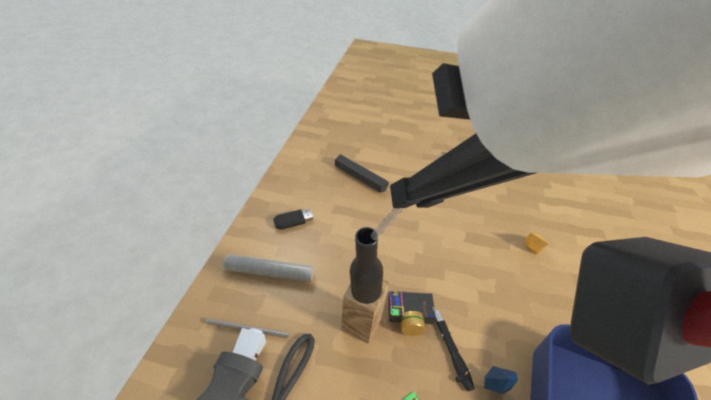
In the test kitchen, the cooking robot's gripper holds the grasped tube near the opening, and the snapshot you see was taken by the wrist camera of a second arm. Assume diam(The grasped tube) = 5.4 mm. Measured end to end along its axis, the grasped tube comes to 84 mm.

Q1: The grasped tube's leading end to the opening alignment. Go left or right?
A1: left

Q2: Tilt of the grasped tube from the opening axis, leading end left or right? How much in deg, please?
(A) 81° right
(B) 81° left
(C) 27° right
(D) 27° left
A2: D

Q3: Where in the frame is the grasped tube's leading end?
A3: (374, 236)

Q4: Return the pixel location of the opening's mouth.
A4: (366, 236)

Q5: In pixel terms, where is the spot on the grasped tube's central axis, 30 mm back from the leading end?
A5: (395, 212)

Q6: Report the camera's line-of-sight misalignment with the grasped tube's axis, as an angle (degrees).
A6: 45°

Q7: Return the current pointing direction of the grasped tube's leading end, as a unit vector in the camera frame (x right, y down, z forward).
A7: [-0.43, 0.60, 0.67]

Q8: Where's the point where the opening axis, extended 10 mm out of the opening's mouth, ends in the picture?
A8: (366, 228)
